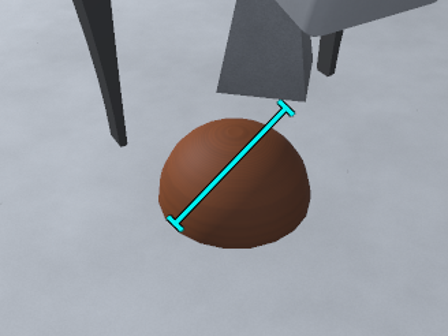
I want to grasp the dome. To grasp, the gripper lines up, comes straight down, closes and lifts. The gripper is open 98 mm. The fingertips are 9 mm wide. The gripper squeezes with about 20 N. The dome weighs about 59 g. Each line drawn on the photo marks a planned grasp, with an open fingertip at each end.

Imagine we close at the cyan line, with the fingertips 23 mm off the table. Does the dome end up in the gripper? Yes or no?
No
